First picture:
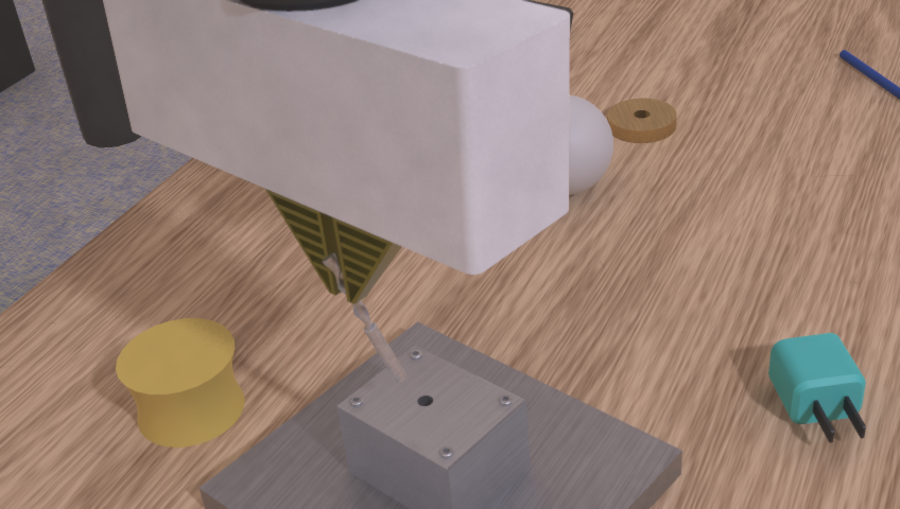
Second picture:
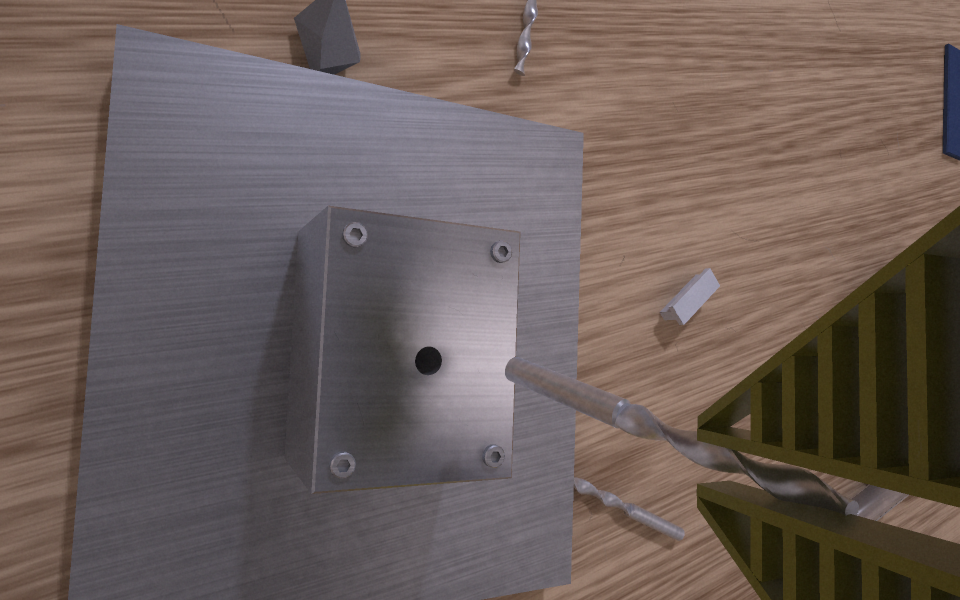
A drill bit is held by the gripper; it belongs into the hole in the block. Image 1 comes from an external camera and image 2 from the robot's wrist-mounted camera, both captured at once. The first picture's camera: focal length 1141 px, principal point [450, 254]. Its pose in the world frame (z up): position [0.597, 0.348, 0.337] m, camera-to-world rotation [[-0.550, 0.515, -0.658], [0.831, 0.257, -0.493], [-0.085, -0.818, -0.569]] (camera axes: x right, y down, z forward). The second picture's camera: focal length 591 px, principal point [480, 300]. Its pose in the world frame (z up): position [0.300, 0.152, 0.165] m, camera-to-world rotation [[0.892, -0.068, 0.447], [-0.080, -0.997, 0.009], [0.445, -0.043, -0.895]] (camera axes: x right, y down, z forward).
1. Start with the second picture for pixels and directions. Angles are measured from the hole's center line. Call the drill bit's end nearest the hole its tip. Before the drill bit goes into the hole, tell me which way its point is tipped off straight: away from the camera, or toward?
Toward

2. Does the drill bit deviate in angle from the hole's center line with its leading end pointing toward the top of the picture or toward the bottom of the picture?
Up

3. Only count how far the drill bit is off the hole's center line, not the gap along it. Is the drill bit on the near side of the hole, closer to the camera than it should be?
No

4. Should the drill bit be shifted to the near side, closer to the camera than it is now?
Yes
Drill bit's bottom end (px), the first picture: [400, 378]
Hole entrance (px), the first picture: [425, 400]
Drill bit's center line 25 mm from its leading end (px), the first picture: [372, 330]
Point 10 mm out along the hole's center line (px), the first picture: [422, 381]
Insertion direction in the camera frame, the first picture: [0.09, 0.82, 0.57]
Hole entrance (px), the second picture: [428, 360]
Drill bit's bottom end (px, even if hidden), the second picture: [512, 368]
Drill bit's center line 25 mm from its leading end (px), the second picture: [614, 410]
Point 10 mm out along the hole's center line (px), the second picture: [447, 363]
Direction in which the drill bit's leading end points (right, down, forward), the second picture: [-0.61, -0.18, 0.77]
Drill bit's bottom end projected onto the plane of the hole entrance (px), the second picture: [471, 363]
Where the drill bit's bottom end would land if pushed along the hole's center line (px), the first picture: [406, 415]

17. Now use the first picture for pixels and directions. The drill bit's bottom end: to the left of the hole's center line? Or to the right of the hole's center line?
Left

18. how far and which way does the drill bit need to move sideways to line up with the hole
7.8 mm right

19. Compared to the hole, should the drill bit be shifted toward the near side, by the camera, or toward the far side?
Toward the far side, 6.6 mm.

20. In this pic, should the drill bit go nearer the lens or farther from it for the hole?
Farther
